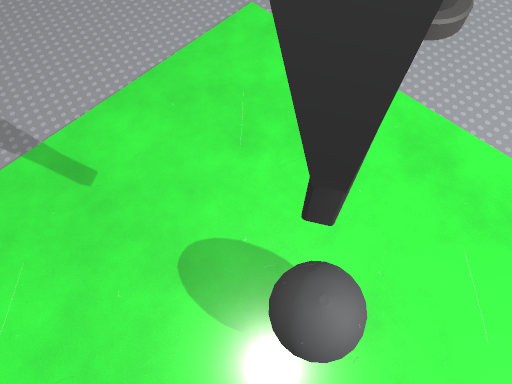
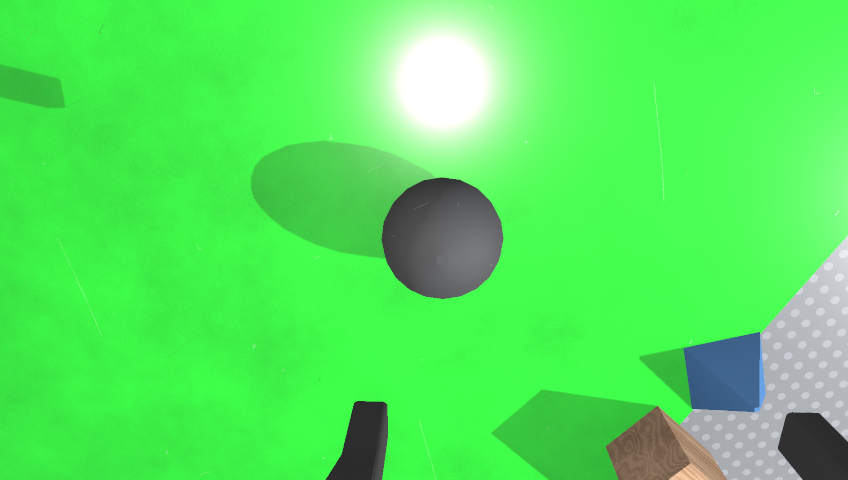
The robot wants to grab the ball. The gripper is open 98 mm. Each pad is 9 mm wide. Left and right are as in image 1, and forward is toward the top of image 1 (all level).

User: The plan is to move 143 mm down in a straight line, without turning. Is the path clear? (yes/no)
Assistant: no
